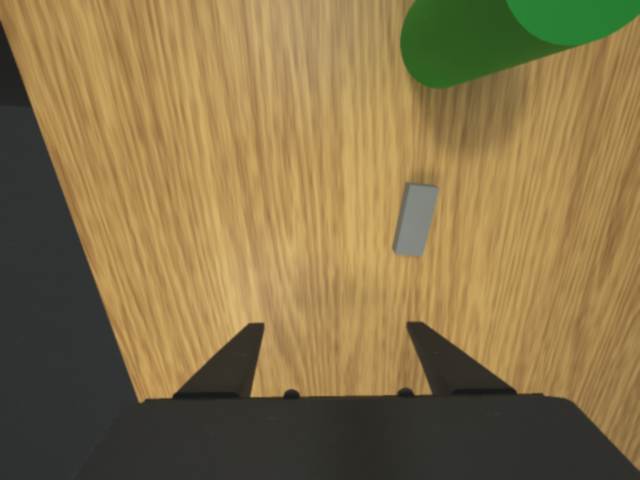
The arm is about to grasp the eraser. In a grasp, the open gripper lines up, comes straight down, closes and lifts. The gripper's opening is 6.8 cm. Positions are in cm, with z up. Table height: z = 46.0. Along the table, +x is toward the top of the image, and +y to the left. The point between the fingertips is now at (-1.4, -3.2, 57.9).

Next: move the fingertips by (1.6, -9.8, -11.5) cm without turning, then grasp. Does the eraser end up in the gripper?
No

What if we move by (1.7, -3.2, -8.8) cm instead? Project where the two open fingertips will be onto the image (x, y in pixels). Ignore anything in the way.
(325, 232) and (417, 231)

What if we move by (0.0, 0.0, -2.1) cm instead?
(270, 301) and (394, 300)

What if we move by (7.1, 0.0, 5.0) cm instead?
(210, 206) and (498, 206)

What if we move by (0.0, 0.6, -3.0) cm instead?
(262, 293) and (381, 292)

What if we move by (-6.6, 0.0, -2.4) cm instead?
(277, 389) and (384, 388)

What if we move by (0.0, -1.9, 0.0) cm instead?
(305, 325) and (446, 323)

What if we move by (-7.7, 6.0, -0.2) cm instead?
(169, 437) and (288, 435)
